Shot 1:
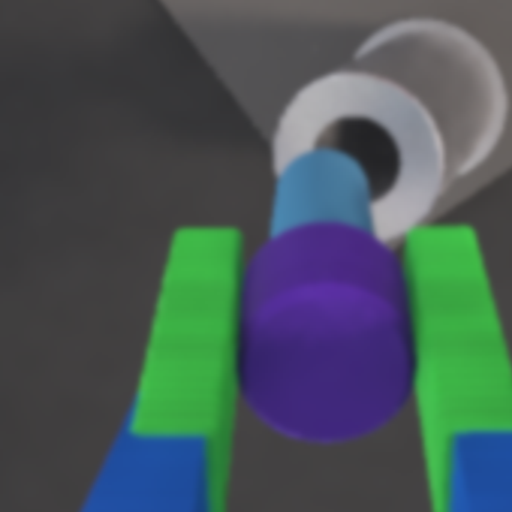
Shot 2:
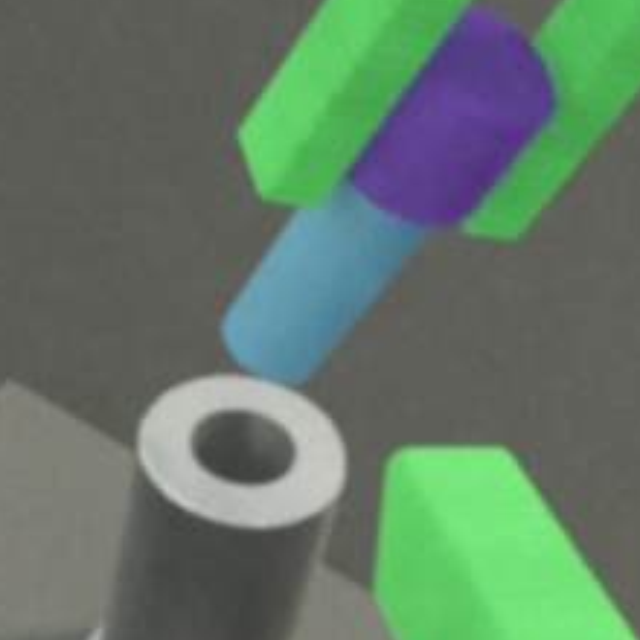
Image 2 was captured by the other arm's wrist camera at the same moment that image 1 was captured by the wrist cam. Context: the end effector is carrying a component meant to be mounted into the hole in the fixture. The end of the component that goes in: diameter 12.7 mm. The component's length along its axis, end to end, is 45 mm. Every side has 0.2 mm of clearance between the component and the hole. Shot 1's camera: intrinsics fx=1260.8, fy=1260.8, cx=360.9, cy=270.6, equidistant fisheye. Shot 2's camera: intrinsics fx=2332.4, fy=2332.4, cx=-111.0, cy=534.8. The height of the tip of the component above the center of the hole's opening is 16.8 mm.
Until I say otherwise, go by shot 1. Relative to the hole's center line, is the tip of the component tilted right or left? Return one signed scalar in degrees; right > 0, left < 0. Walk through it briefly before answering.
Tip at (322, 191)
30 mm back along its center line: (324, 298)
If it were straight, that would be at (242, 263)
The difference has a component of 77.8 px right
At about 8.94 px/mm, that's 77.8 / 8.94 = 8.7 mm
Its back end leans asin(8.7 / 30) = 17° that way, so its tip points left
Final answer: -17
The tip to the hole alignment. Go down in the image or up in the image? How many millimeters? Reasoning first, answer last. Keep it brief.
Tip at (322, 191), hole at (356, 160)
Gap along the axis ≈ 16.8 mm
Pushed straight in, it lands at (356, 161)
Its miss has a component of 0.7 px down in the image
Scale that way ≈ 6.9 px/mm
Offset = 0.7 / 6.9 = 0.1 mm
Final answer: up, 0.1 mm
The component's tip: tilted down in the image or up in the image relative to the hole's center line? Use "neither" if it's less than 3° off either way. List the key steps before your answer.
Tip at (322, 191)
30 mm back along its center line: (324, 298)
If it were straight, that would be at (242, 263)
The difference has a component of 33.2 px down in the image
At about 8.86 px/mm, that's 33.2 / 8.86 = 3.7 mm
Its back end leans asin(3.7 / 30) = 7° that way, so its tip points up in the image
Final answer: up
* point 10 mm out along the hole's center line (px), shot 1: (336, 177)
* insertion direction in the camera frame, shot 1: [0.26, -0.31, 0.91]
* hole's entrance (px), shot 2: (243, 446)
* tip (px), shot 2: (268, 344)
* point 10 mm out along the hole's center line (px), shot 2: (257, 387)
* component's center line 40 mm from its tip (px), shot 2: (457, 93)
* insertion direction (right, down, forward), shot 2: [-0.05, 0.67, 0.74]
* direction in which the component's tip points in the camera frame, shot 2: [-0.36, 0.58, 0.73]
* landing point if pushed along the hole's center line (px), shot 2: (243, 447)
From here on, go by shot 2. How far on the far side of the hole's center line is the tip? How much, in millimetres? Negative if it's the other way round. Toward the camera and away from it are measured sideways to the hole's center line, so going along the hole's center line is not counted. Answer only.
-0.1
